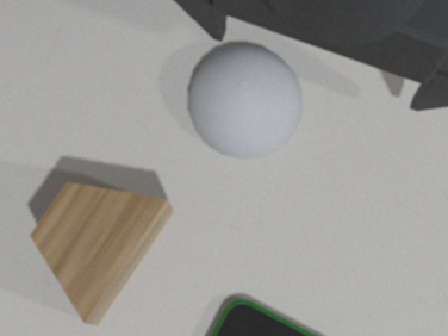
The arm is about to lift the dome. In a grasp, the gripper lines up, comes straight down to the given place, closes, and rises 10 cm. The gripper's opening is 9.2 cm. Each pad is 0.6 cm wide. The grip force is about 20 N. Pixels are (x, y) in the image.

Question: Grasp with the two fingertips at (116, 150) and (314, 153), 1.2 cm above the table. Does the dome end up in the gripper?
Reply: No
